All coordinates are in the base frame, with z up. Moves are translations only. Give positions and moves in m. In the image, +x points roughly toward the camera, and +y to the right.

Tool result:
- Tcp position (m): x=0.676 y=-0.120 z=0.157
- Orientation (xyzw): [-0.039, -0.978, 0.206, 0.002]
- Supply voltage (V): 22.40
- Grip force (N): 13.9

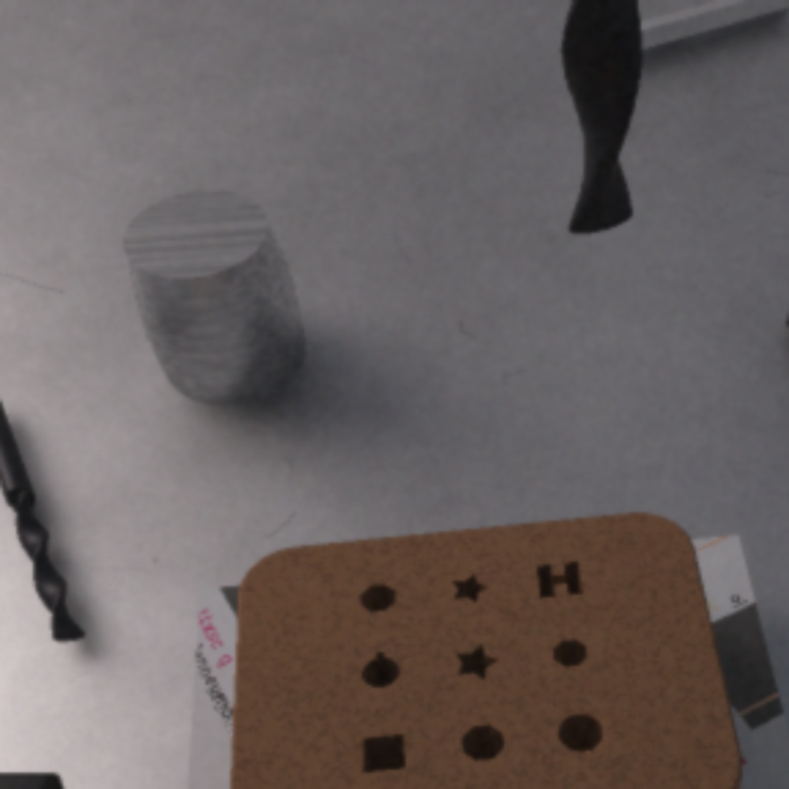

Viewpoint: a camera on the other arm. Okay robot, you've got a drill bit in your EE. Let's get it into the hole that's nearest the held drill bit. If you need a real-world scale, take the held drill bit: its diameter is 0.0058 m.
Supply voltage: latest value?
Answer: 22.40 V
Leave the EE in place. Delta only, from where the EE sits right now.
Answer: x=0.000 y=0.000 z=0.000
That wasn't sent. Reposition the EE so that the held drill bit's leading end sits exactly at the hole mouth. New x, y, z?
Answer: x=0.677 y=-0.122 z=0.085
